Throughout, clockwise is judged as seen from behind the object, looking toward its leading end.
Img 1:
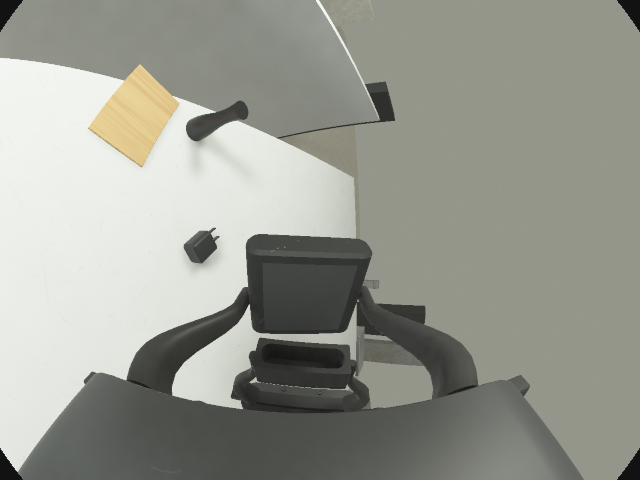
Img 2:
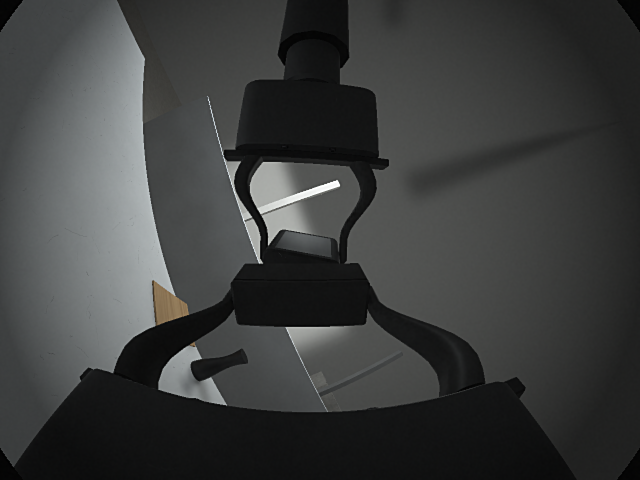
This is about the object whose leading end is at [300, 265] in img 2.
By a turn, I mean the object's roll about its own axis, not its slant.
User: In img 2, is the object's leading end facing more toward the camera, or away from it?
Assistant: Toward
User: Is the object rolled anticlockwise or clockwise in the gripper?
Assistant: Anticlockwise
